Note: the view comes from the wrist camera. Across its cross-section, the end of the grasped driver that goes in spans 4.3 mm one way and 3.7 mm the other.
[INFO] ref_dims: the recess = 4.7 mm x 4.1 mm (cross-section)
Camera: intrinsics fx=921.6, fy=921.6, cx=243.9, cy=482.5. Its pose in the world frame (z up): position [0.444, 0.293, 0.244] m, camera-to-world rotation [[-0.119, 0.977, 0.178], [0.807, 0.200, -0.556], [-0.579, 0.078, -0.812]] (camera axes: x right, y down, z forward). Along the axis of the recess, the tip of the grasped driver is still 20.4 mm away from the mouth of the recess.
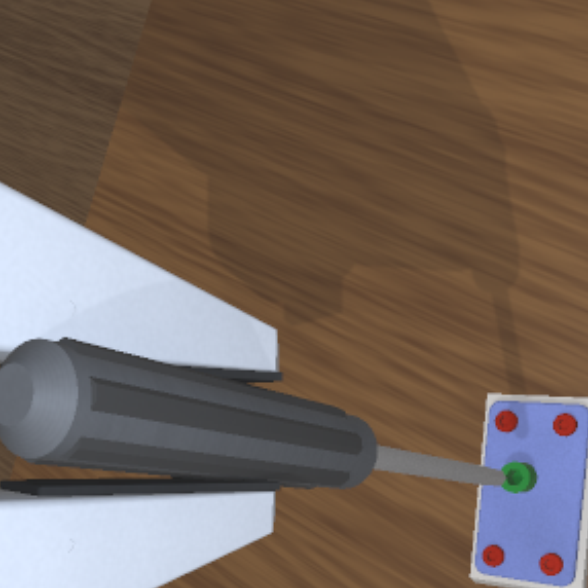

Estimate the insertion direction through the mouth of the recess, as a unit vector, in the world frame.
[0.08, 0.01, -1.00]
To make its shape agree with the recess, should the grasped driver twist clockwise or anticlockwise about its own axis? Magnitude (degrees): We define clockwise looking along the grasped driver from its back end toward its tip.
Can't tell exactly from this view: somewhere between 28° clockwise and 1° anticlockwise. A closer look or another angle would help.
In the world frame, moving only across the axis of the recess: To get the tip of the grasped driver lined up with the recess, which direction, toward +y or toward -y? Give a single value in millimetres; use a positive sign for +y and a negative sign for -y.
-3
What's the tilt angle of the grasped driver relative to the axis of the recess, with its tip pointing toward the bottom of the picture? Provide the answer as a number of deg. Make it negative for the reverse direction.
3
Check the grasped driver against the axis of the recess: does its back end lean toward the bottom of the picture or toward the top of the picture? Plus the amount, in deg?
3° up
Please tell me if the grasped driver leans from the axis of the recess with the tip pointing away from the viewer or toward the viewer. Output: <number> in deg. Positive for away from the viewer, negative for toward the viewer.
2
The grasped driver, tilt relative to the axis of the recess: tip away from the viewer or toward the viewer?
away
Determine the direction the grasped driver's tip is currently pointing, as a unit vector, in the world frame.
[0.13, -0.01, -0.99]
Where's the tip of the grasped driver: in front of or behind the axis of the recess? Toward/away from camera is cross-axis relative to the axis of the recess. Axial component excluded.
in front
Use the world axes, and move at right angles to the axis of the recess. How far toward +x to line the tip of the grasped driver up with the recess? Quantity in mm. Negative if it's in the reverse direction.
0
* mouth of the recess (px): [514, 477]
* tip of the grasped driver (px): [497, 478]
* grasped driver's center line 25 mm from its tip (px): [460, 471]
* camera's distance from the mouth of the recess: 24.8 cm
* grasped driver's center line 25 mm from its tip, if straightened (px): [457, 477]
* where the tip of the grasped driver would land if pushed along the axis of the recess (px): [525, 478]
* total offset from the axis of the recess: 3 mm
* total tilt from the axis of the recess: 3°
